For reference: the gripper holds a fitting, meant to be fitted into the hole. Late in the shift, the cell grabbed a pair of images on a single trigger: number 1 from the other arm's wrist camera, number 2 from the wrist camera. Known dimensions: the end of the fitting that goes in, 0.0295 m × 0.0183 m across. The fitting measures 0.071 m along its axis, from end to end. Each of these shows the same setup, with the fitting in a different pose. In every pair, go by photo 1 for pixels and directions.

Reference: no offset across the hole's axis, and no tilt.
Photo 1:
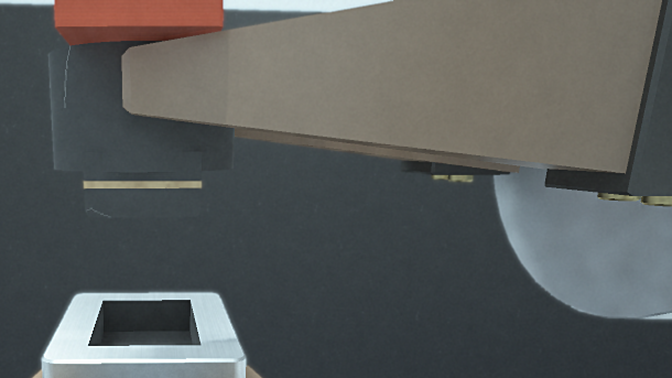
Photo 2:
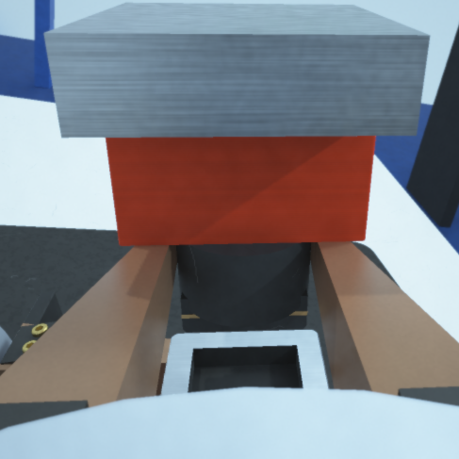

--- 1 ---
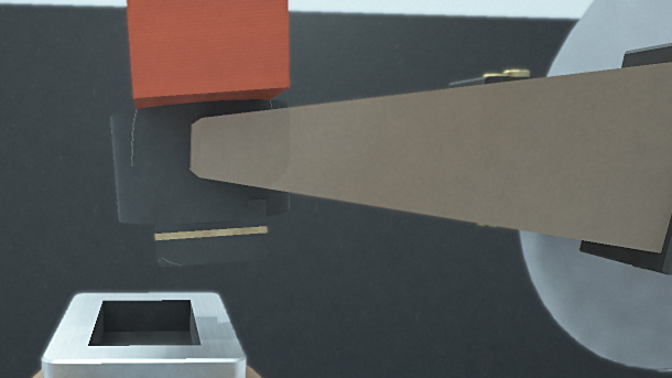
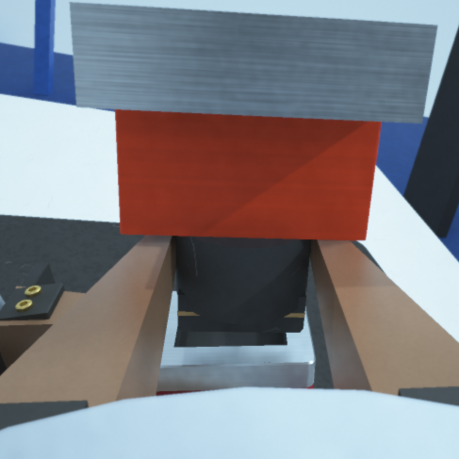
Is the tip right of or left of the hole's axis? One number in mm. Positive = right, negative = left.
11

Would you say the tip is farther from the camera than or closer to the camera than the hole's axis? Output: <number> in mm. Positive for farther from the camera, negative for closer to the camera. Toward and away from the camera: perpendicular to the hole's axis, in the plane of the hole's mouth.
3

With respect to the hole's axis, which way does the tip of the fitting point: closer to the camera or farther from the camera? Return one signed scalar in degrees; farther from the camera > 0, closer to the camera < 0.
-2
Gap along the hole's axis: 13 mm

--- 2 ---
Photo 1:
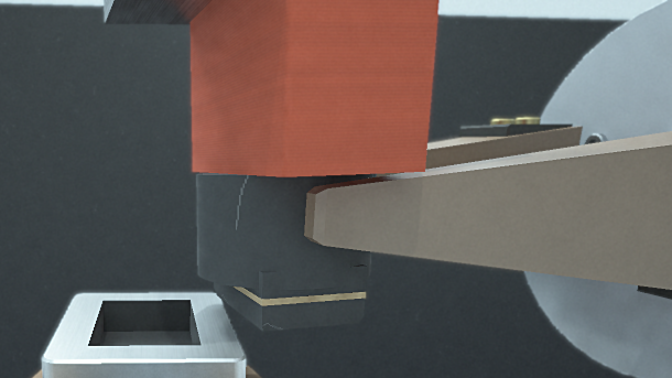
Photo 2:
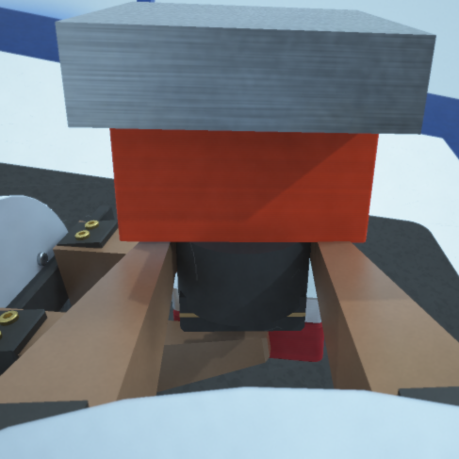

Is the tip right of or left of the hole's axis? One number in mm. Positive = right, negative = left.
26

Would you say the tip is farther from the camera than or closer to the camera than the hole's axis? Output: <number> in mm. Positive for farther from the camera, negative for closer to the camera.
3

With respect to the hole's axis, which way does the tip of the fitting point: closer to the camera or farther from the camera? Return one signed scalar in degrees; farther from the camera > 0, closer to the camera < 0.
-1
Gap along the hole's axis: 2 mm

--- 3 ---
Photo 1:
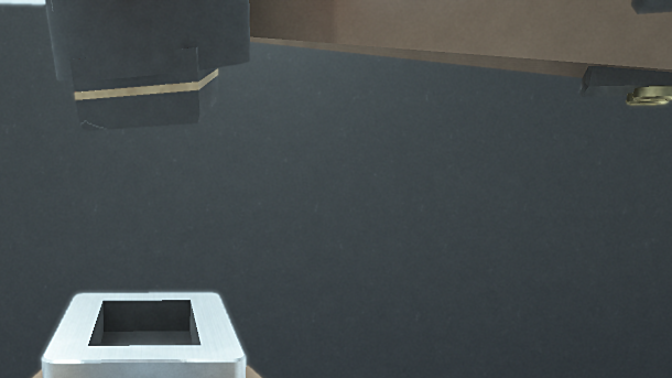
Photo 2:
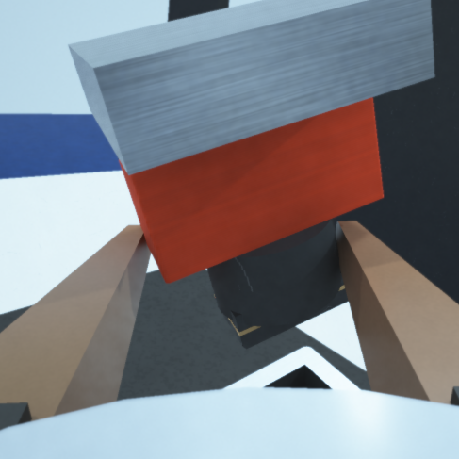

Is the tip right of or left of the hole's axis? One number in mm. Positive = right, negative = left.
2

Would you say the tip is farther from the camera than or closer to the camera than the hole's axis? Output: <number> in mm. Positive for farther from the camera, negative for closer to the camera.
-3

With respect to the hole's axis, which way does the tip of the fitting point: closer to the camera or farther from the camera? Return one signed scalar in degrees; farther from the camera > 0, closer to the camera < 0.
9
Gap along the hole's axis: 37 mm
